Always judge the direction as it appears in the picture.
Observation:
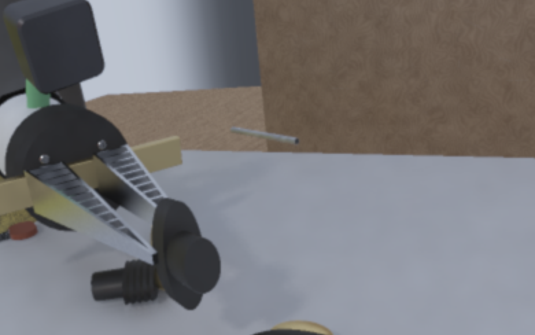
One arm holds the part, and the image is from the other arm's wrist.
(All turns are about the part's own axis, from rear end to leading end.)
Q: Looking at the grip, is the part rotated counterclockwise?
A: No
